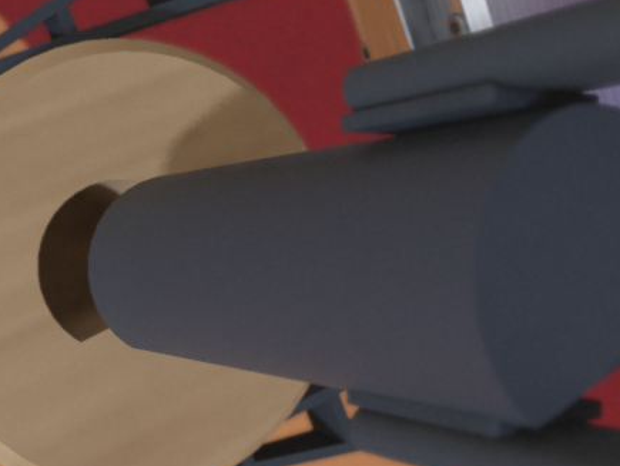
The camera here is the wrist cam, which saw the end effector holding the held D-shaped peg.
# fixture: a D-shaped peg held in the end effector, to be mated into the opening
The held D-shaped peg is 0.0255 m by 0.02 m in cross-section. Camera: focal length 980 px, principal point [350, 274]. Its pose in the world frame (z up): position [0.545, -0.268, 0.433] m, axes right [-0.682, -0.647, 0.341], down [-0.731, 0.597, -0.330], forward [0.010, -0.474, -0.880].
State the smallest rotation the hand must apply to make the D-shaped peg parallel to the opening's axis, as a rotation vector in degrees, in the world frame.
[0, 0, 0]

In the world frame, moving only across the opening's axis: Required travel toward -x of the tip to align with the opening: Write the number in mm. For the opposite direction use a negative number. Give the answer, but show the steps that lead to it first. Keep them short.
Move toward the bottom of the picture ≈ 0.0 mm, along [-0.72, 0.61, -0.34]
Move away from the viewer ≈ -2.4 mm, along [-0.57, -0.79, -0.22]
x: 0.0 × -0.72 + -2.4 × -0.57 = 1.4 mm
So: -1.4

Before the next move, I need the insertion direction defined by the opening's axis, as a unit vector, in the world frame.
[0.40, -0.04, -0.91]

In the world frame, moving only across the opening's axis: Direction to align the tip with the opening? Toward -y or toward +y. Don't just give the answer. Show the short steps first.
Move toward the bottom of the picture ≈ 0.0 mm, along [-0.72, 0.61, -0.34]
Move away from the viewer ≈ -2.4 mm, along [-0.57, -0.79, -0.22]
y: 0.0 × 0.61 + -2.4 × -0.79 = 1.9 mm
So: +y

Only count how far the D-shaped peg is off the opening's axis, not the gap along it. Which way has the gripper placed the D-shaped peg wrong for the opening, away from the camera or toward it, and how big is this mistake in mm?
Away from the camera, 2.4 mm.

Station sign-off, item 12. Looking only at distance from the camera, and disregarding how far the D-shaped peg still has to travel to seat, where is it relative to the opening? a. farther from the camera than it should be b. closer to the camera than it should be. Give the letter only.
a

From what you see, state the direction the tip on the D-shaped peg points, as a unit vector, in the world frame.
[0.40, -0.03, -0.91]

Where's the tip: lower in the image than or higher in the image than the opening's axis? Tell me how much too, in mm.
0.0 mm

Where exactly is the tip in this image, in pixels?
[177, 267]

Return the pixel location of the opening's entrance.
[124, 266]

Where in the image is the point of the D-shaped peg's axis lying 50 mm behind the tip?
[395, 271]

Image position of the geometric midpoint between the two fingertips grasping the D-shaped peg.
[394, 258]

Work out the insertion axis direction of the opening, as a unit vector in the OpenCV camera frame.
[-0.56, -0.01, 0.83]

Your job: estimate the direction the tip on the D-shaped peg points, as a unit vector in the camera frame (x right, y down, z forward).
[-0.56, -0.01, 0.83]

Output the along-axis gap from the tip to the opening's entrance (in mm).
13.5 mm

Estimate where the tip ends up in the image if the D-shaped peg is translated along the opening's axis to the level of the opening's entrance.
[140, 266]

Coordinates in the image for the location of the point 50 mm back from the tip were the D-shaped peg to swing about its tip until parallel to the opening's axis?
[395, 271]
